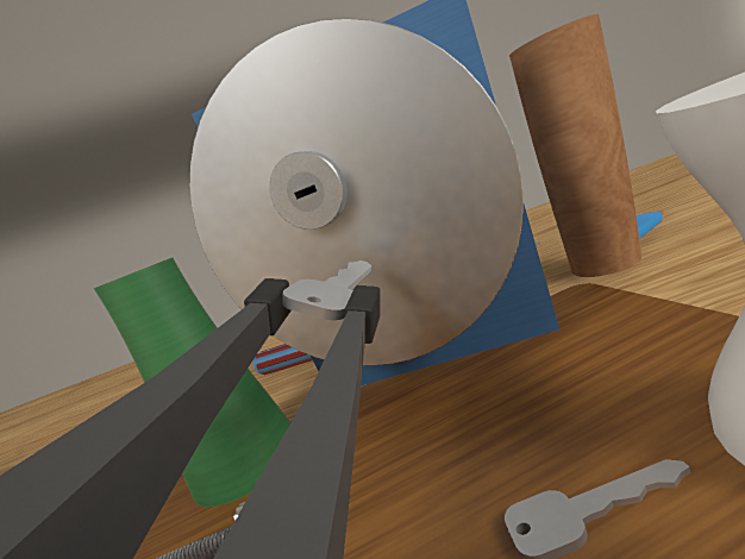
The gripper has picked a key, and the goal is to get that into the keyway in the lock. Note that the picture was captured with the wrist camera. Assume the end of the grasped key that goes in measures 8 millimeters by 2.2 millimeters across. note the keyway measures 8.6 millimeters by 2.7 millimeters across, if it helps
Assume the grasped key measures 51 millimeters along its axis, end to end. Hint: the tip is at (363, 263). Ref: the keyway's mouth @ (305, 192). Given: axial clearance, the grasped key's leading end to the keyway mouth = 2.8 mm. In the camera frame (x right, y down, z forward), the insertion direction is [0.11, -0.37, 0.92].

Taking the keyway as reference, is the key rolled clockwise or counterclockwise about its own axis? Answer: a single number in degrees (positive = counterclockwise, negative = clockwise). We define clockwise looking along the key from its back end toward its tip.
-33
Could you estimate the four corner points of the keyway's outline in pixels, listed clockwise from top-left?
(293, 192), (314, 184), (317, 191), (296, 199)
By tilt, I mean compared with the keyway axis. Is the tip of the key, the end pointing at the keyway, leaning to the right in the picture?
Yes
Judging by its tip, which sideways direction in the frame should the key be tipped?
Left
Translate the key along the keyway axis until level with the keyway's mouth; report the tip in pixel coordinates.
(364, 261)
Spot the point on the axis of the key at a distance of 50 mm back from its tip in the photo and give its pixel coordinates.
(309, 308)
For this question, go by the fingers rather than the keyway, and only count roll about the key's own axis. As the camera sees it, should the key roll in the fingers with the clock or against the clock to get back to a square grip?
against the clock
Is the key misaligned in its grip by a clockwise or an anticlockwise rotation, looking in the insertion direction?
Clockwise
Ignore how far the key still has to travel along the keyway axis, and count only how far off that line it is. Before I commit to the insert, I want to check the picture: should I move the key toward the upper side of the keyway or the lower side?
Move it toward the upper side in the picture.
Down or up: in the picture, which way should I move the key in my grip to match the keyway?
up
